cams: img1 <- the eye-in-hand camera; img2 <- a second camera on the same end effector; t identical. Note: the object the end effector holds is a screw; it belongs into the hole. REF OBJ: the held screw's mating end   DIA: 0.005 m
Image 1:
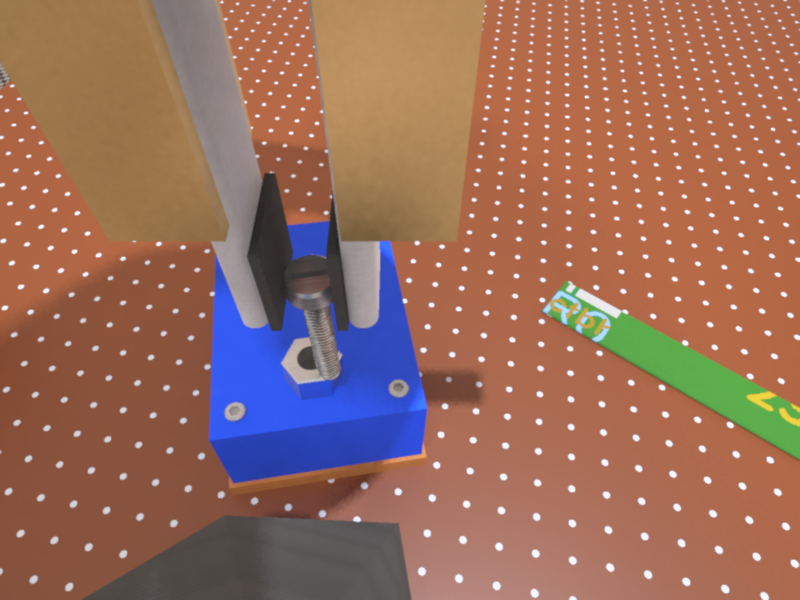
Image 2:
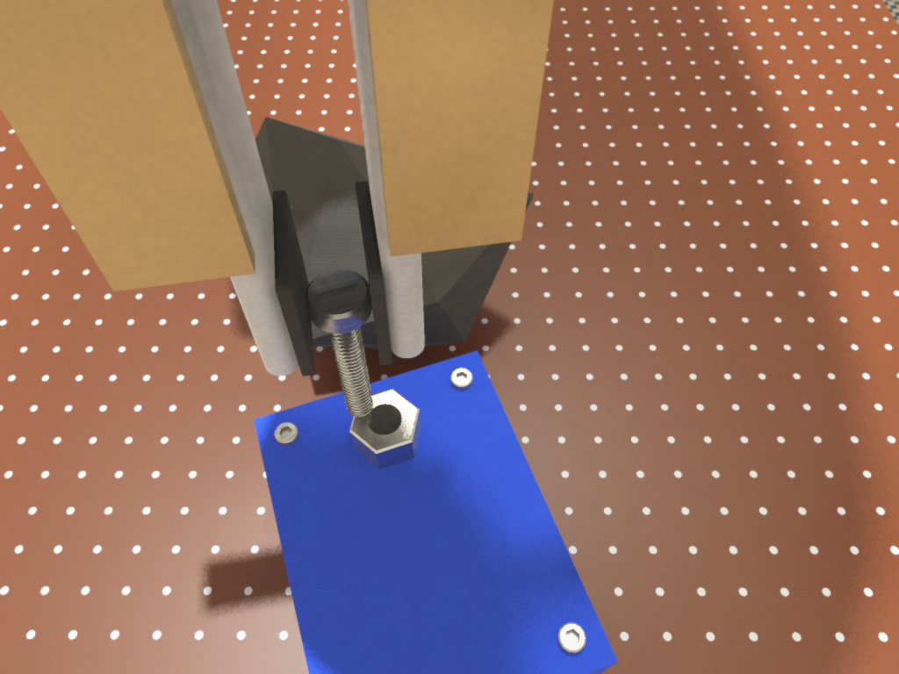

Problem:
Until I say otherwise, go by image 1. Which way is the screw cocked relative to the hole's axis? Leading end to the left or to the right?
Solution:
Right
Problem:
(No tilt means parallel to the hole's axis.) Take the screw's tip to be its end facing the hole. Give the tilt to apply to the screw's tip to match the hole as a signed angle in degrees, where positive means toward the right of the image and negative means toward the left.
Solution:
-1.6°
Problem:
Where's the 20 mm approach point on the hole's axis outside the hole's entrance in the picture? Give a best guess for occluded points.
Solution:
(300, 301)
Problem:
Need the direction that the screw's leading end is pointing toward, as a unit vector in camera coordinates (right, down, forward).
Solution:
[0.00, 0.59, 0.81]
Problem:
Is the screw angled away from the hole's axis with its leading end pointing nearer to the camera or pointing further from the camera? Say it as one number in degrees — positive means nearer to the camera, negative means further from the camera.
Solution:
-2.0
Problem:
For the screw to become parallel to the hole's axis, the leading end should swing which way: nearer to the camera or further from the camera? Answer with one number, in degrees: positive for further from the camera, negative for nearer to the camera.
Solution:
-2.0
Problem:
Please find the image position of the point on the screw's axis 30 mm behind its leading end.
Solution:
(311, 285)
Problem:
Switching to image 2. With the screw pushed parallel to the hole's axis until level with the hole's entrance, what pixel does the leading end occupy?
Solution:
(360, 406)
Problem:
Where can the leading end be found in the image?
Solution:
(360, 405)
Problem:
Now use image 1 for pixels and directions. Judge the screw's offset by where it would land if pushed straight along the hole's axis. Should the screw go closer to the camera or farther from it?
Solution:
Farther
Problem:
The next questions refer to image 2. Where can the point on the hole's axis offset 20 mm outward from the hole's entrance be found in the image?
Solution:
(373, 362)
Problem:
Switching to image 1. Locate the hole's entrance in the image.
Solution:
(311, 357)
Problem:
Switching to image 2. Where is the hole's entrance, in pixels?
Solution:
(384, 419)
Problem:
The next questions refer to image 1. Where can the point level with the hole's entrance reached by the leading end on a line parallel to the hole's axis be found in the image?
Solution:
(329, 371)
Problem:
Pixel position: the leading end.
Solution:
(329, 370)
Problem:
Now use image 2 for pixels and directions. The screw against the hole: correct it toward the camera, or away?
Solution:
toward the camera
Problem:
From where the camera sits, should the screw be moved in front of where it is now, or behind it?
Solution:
in front
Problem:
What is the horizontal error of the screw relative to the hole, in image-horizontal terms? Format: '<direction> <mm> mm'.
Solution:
left 3.9 mm
